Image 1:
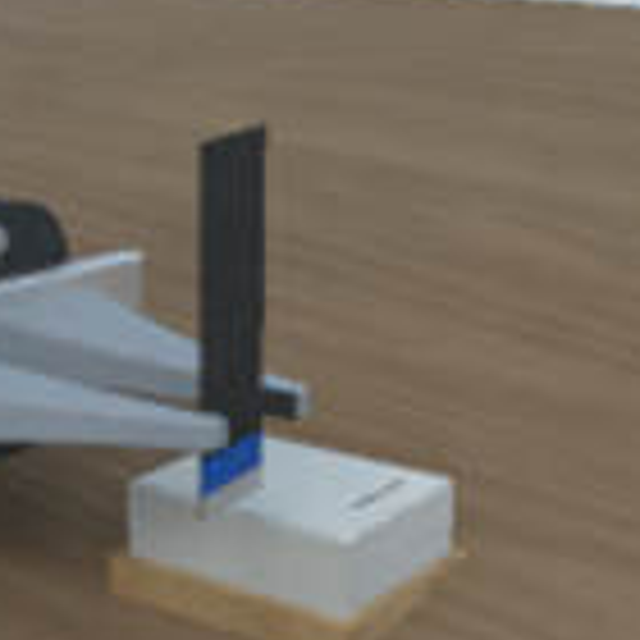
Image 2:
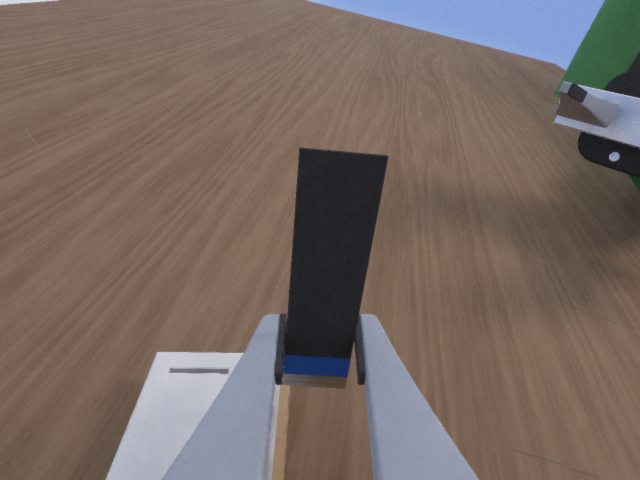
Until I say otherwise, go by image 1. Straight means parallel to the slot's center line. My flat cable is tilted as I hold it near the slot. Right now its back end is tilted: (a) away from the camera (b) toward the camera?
b
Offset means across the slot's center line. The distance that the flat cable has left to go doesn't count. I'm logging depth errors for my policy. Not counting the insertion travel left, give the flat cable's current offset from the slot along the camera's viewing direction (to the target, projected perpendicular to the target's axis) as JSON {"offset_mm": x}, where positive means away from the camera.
{"offset_mm": -20.5}
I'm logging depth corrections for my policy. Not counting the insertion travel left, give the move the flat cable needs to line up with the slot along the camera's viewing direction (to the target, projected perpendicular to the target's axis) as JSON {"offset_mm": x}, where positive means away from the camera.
{"offset_mm": 20.5}
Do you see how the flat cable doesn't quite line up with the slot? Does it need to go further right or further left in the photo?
It needs to go further right.
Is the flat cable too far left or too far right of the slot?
left
